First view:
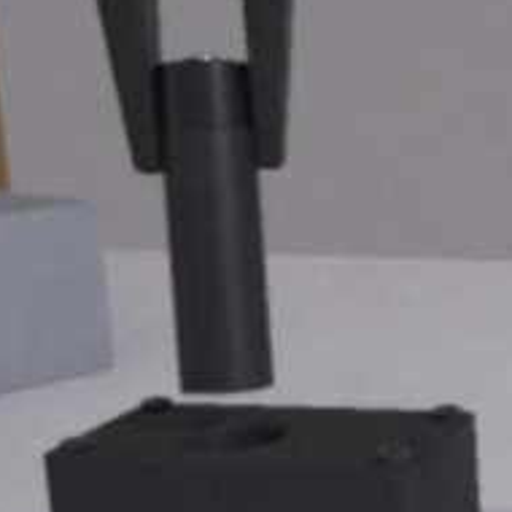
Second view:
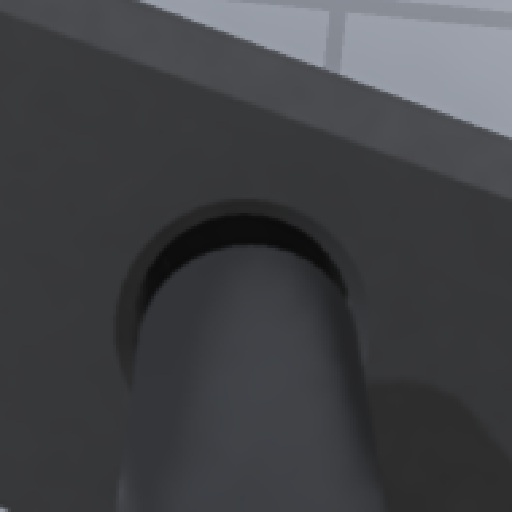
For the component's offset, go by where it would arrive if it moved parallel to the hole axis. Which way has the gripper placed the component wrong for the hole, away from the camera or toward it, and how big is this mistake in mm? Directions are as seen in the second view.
Toward the camera, 0.8 mm.
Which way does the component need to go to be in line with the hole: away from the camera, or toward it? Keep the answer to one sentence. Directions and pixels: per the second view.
It needs to go away from the camera.
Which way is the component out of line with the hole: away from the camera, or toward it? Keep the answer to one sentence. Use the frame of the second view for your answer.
It is out of line toward the camera.
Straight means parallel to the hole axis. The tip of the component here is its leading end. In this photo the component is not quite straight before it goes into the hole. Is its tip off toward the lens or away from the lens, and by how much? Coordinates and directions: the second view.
Toward the lens, 8°
